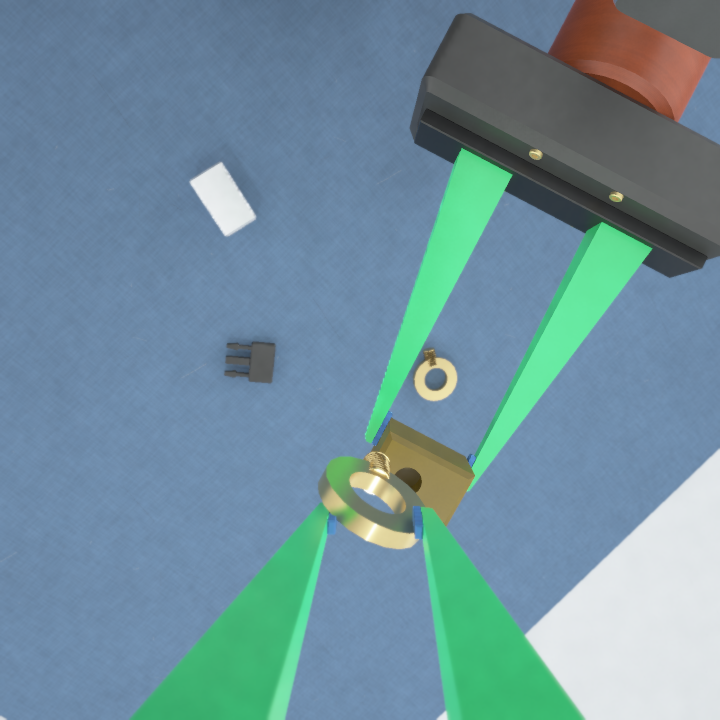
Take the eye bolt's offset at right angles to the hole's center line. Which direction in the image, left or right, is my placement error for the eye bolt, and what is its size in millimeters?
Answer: Left, 11 mm

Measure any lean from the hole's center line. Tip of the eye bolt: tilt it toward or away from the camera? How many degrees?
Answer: Away, 9°

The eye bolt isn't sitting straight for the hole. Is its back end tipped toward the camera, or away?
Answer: Away

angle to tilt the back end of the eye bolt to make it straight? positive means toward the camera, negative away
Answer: +9°

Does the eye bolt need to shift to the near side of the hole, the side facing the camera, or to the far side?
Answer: far

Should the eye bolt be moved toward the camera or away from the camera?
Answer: away from the camera
